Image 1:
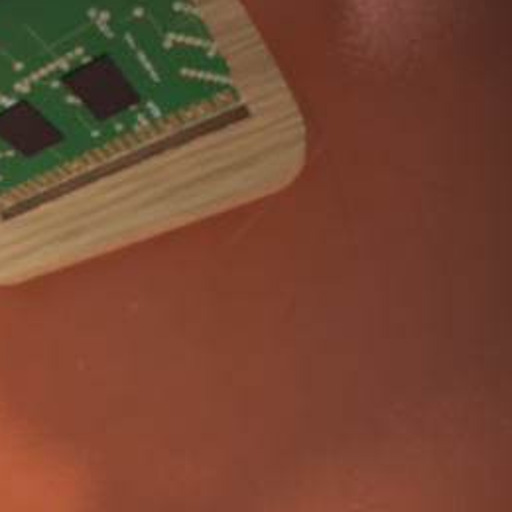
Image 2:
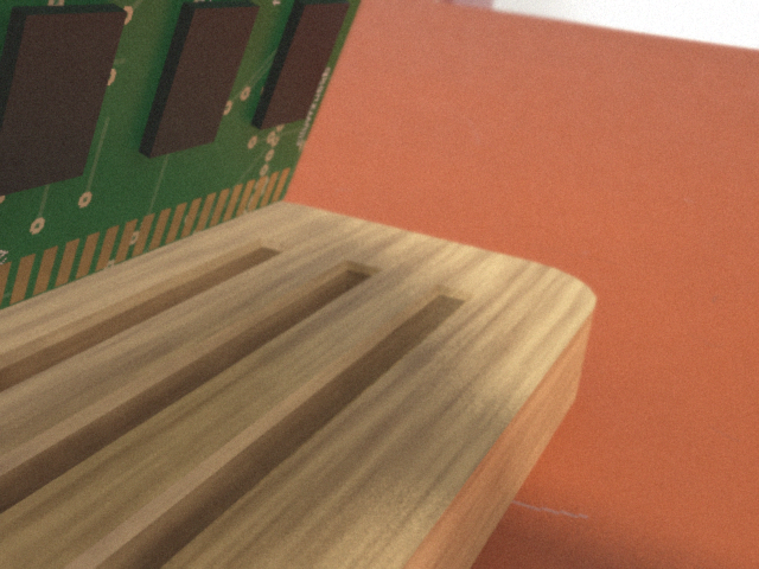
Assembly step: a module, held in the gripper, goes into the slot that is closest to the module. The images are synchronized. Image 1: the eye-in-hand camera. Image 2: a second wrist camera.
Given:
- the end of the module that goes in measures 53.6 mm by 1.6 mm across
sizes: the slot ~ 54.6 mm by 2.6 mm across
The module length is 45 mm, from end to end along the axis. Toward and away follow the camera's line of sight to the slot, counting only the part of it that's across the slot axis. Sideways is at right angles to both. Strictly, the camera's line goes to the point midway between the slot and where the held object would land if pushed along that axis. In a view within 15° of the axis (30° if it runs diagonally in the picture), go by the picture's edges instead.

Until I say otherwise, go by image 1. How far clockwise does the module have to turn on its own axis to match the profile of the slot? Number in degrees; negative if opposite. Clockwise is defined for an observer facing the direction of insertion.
0
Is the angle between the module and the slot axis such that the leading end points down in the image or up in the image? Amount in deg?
11° down
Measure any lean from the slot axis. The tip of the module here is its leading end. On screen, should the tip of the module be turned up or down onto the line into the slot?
up
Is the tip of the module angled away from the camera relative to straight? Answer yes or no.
no
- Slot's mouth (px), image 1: (112, 165)
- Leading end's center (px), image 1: (99, 159)
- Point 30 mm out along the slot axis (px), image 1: (20, 112)
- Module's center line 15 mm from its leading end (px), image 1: (51, 111)
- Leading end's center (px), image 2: (83, 270)
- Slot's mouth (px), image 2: (80, 334)
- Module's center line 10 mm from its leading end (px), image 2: (119, 148)
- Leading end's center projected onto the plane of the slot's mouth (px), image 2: (83, 333)
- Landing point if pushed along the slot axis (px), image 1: (110, 166)
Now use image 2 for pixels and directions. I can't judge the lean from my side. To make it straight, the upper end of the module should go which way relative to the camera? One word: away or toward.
away
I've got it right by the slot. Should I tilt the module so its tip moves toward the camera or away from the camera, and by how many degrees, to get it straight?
Tip toward the camera, 12°
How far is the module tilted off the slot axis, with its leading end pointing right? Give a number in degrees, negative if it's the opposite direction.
-13
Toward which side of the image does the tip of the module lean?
Left
